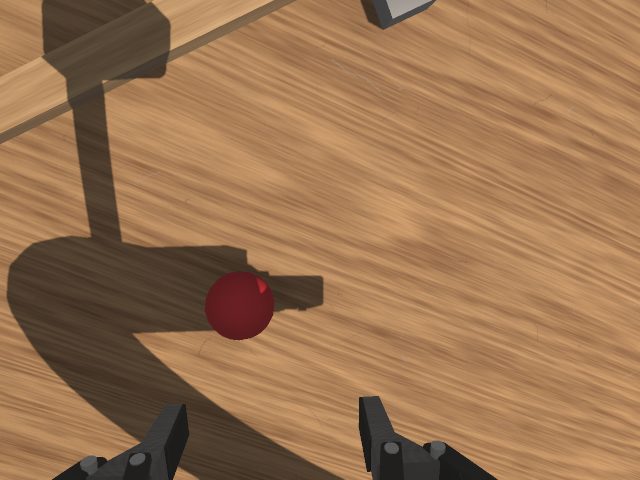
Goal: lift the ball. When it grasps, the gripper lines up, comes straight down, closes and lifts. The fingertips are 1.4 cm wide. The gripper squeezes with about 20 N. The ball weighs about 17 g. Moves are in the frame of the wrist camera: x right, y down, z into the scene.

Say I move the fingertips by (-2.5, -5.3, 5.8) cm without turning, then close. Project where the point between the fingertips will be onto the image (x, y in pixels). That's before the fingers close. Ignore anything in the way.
(238, 269)

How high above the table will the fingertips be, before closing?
2.5 cm

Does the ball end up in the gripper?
No
